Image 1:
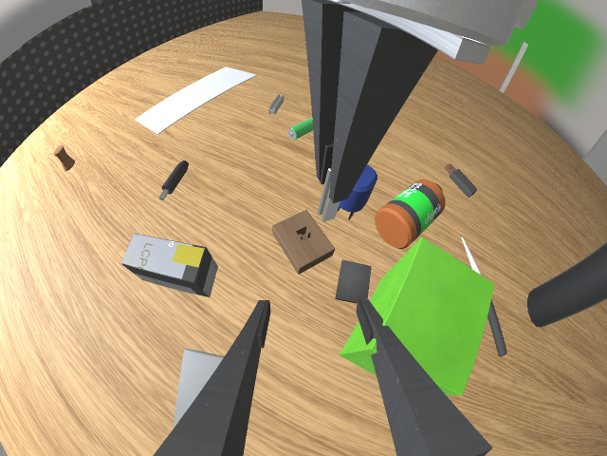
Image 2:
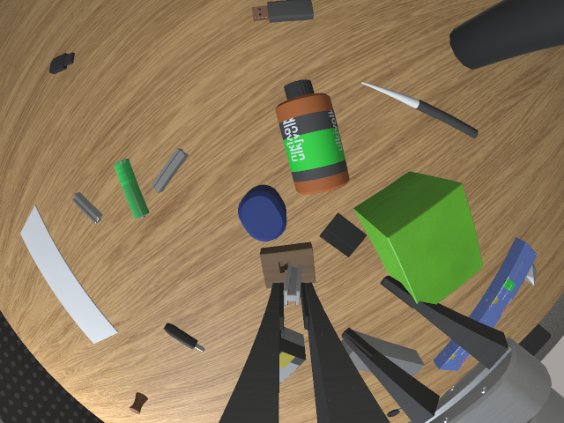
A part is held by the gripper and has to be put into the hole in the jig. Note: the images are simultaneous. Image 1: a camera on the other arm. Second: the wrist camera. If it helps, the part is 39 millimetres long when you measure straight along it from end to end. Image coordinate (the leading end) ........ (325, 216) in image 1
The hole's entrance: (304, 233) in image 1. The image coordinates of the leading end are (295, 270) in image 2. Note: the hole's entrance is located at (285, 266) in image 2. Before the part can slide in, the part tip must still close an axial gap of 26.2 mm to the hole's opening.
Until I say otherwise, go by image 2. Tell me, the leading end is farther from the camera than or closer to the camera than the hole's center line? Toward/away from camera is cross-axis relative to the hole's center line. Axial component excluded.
Closer
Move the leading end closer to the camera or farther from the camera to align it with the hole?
Farther
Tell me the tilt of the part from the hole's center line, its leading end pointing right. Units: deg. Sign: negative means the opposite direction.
5
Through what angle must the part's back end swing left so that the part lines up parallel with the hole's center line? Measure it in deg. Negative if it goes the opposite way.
-5
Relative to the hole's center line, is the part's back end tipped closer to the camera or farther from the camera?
Closer
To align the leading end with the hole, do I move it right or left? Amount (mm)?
Left, 6.5 mm
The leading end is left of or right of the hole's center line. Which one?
Right
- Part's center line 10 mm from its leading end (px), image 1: (328, 206)
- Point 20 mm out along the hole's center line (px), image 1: (306, 219)
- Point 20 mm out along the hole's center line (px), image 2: (285, 279)
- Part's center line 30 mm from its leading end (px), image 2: (292, 290)
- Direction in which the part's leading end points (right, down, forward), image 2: [0.09, -0.15, 0.98]
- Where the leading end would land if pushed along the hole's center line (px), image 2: (293, 254)
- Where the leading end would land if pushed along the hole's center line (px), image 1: (320, 235)
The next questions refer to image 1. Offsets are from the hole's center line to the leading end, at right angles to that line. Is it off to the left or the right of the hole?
right
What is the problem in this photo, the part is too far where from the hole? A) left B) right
B
